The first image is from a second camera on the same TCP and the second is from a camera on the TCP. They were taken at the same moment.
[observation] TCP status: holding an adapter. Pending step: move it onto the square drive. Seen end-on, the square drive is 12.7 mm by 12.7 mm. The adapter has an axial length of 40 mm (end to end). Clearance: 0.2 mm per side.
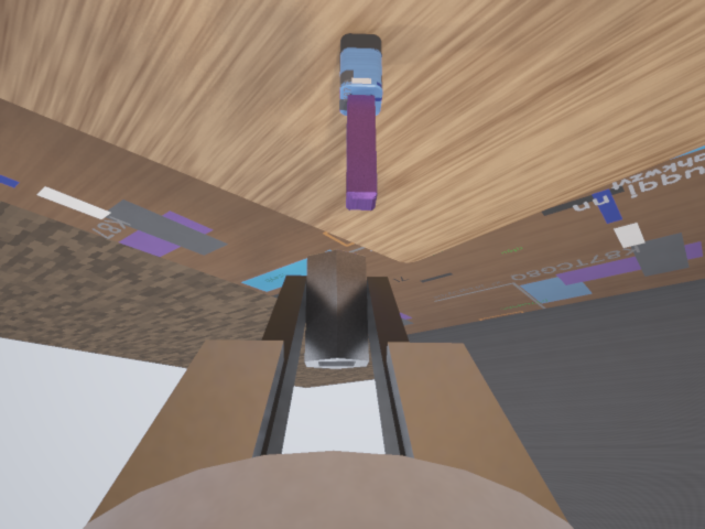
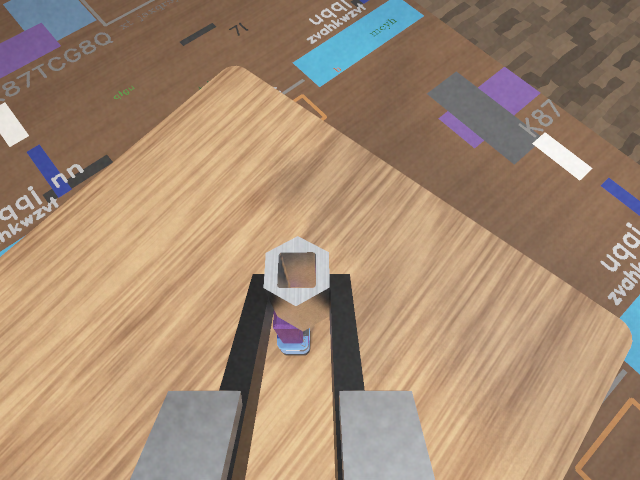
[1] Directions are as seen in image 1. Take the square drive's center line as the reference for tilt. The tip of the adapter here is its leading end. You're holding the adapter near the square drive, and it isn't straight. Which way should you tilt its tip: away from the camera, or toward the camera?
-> away

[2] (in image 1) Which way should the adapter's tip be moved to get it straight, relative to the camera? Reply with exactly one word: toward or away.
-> away

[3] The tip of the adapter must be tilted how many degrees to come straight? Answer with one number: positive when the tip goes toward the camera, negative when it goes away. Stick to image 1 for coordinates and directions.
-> -3°

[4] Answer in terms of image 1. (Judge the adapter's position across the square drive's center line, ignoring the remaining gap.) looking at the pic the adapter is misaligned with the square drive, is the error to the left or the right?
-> to the left

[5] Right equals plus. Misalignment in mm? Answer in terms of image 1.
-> -9.9 mm

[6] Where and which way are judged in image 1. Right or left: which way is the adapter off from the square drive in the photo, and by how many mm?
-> Left, 9.9 mm
